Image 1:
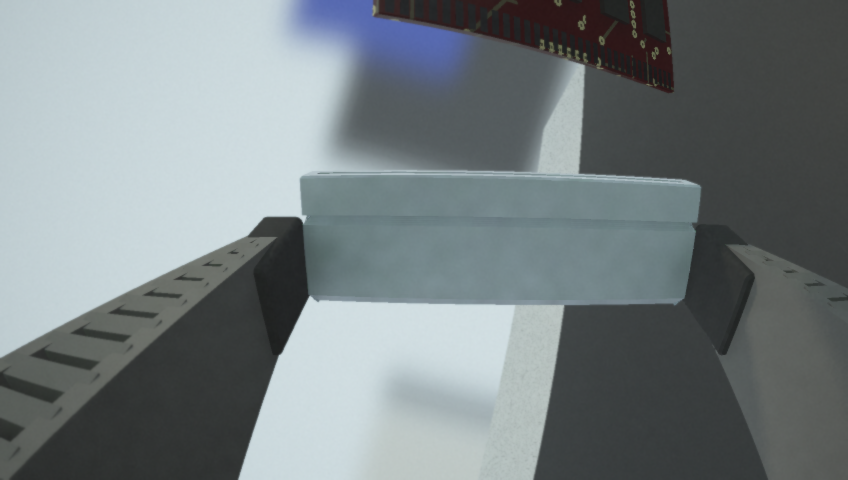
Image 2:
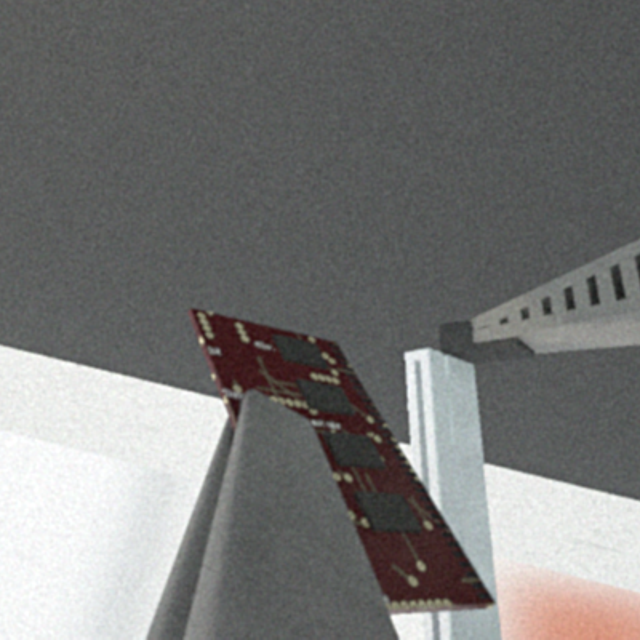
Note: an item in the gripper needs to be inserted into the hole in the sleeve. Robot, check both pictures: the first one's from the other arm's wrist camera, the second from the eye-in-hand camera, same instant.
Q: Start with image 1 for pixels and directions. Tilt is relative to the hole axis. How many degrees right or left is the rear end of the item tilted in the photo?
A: 2° left.
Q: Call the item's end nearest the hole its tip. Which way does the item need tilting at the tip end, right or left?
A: Left
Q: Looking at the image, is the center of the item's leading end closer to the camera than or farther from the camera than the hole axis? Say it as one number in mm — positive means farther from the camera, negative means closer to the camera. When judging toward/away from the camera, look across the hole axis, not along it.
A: -5.1
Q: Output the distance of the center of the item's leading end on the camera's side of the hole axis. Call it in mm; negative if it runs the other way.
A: 5.1
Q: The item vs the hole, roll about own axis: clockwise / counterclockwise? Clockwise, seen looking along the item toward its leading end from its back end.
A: Counterclockwise
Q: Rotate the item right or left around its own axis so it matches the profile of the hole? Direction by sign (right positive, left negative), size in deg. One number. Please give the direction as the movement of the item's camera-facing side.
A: -35
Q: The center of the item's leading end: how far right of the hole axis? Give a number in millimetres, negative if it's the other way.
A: 9.9
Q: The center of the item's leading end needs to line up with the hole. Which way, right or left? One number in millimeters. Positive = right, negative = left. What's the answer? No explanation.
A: -9.9
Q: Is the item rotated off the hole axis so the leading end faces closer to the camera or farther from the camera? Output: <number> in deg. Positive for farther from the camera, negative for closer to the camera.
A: -8
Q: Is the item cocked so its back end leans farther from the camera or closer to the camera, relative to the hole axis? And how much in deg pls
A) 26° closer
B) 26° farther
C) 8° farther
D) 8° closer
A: C
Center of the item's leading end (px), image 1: (570, 59)
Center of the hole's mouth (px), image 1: (508, 173)
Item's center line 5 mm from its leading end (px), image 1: (569, 30)
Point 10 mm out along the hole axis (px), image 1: (510, 116)
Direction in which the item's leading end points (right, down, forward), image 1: [0.00, 0.99, 0.15]
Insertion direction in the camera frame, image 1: [0.00, 0.96, 0.29]
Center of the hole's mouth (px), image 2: (427, 503)
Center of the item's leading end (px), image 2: (401, 452)
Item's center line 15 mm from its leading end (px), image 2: (349, 446)
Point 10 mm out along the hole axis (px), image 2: (402, 500)
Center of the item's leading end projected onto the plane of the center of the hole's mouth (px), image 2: (450, 461)
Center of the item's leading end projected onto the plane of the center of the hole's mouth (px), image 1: (566, 181)
